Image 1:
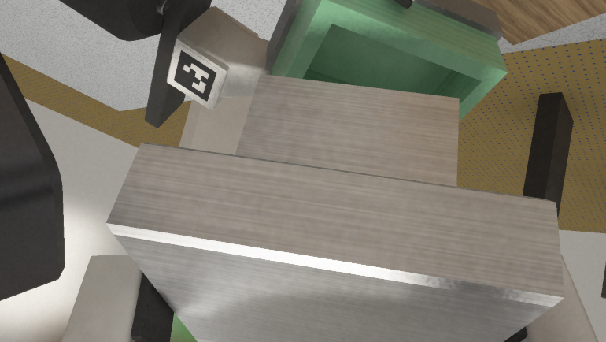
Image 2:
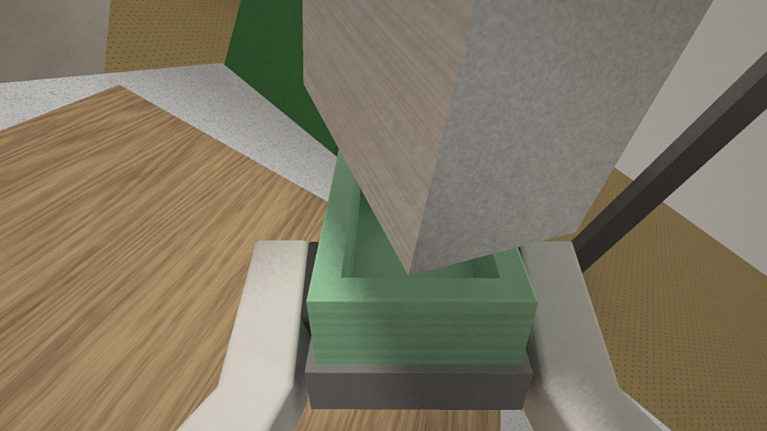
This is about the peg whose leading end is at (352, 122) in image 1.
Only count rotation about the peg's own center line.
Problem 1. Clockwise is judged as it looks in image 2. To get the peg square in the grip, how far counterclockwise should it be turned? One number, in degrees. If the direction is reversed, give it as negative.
-0.6
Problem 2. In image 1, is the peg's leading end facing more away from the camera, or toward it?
Away
